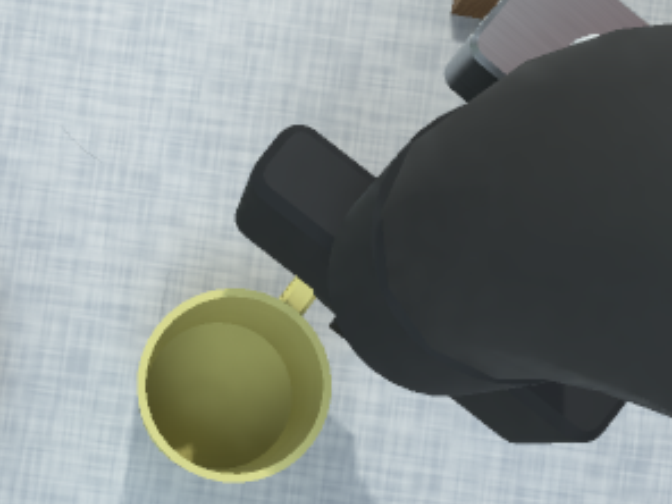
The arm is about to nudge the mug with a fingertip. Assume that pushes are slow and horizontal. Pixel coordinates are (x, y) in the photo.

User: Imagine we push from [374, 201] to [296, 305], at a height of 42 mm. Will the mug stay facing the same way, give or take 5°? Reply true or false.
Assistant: true
